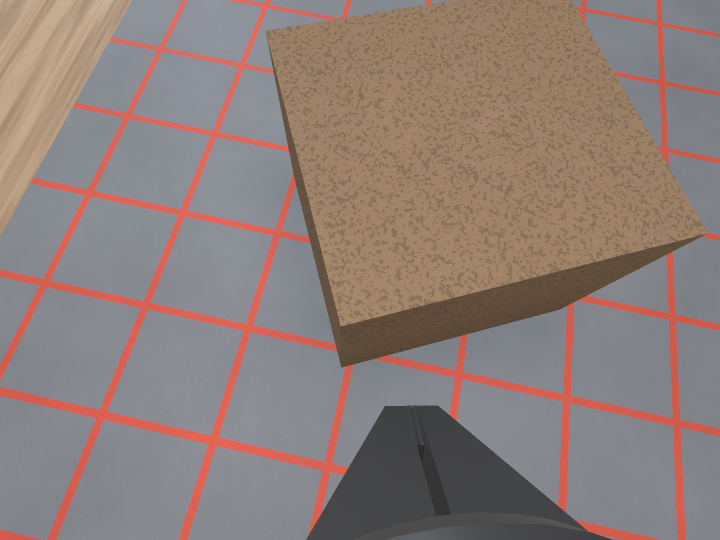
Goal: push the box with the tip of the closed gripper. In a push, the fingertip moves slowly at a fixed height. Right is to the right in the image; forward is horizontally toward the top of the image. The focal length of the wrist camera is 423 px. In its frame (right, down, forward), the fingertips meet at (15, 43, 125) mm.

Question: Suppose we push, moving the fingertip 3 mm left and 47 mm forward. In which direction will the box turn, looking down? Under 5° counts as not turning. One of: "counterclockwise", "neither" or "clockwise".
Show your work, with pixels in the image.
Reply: The push goes from (410, 415) to (394, 264).
In the image, it goes mostly up.
The center of mass is at (439, 195). Projected to the push's height, it's at (450, 171).
The push's line passes left of the center of mass.
Pushing up, left of the center of mass, turns it clockwise.
Answer: clockwise

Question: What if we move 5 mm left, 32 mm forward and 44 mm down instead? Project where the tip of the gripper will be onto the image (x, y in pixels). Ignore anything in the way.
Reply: (379, 335)

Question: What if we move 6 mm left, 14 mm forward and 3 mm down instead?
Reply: (387, 368)
